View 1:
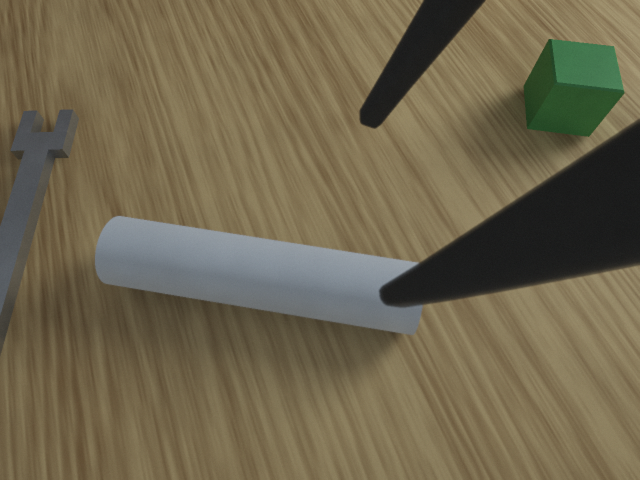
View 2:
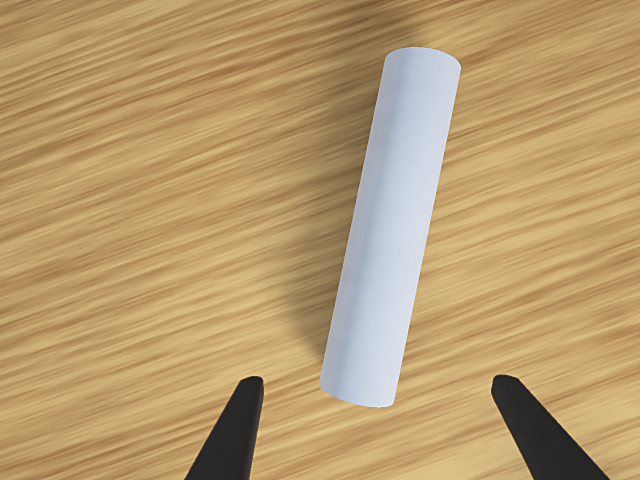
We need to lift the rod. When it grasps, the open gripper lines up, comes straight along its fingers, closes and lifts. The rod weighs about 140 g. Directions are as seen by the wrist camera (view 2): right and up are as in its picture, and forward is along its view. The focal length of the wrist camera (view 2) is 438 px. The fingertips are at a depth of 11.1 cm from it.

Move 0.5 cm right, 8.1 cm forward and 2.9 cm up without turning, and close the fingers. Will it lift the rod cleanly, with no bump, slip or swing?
No

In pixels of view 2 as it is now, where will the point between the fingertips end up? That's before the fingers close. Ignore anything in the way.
(364, 258)
